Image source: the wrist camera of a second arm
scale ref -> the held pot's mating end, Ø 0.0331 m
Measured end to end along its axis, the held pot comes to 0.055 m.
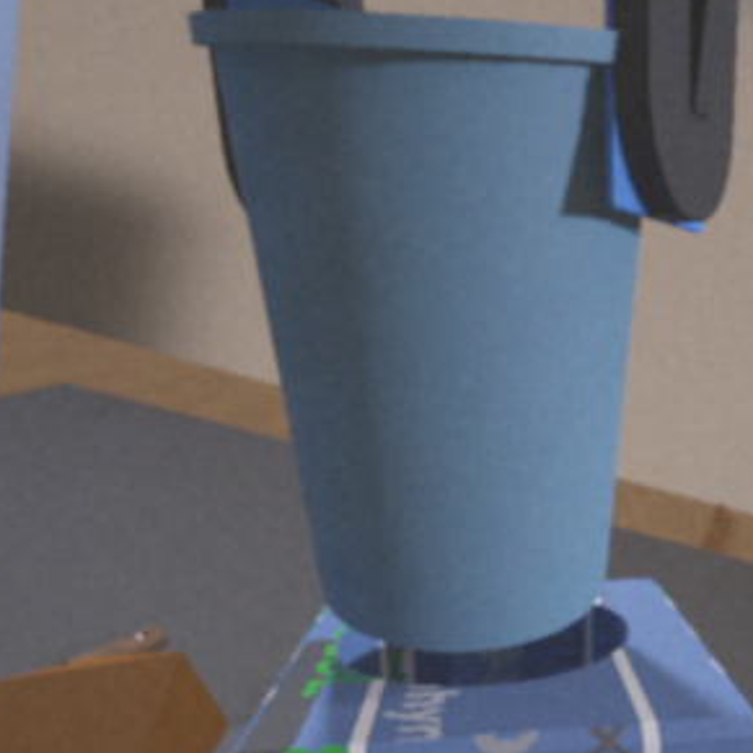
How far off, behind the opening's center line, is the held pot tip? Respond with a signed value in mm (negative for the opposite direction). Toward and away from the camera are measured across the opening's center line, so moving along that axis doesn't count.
-2.2
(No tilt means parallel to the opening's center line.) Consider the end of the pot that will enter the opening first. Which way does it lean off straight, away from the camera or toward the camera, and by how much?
Away from the camera, 15°
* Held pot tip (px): [466, 572]
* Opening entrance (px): [485, 632]
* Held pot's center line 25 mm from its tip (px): [457, 365]
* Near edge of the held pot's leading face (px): [469, 651]
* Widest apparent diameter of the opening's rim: 295 px
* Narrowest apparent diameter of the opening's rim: 92 px
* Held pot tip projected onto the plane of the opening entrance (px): [470, 638]
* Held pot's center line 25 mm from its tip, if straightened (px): [453, 357]
